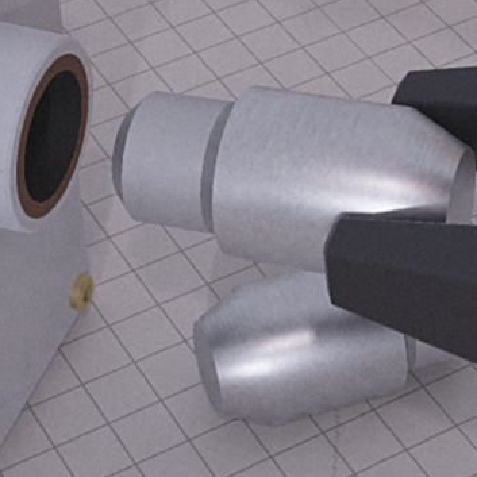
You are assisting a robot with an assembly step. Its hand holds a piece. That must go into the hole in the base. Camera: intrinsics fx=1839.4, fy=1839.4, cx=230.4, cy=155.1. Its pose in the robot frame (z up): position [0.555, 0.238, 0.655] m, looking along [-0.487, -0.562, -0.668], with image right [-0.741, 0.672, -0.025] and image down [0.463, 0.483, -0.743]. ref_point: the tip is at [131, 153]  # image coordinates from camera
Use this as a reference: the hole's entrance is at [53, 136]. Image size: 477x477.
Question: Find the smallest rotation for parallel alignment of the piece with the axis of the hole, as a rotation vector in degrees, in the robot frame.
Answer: [-5, -2, 0]
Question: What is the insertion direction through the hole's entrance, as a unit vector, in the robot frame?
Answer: [0.46, -0.89, 0.00]
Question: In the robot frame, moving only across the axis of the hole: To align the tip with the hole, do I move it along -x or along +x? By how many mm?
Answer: +x, 0.1 mm
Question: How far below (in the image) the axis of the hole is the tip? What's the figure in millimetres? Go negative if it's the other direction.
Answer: -0.2
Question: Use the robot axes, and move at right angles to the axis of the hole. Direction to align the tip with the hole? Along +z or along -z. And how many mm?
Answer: 0.0 mm
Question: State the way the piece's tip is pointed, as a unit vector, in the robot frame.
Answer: [0.46, -0.88, -0.09]
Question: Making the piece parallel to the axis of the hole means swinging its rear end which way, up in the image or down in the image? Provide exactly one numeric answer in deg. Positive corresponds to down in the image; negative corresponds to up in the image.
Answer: 4
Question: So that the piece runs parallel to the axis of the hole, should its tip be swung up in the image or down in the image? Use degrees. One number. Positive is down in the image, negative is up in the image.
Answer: -4
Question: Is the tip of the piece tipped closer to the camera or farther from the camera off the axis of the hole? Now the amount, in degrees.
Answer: Farther, 3°
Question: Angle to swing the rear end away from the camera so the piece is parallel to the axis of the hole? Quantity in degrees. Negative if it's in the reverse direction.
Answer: 3
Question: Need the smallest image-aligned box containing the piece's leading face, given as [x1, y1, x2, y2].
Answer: [111, 107, 149, 198]
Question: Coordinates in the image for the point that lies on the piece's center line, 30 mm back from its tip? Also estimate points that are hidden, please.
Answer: [380, 193]
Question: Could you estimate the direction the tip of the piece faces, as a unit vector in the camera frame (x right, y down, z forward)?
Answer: [-0.93, -0.15, 0.33]
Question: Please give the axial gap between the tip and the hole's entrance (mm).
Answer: 9.8 mm
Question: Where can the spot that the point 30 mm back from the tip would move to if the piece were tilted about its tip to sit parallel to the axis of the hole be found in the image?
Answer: [380, 212]
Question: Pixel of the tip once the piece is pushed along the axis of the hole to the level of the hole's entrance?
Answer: [54, 135]
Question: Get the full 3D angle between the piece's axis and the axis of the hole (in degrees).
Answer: 5°
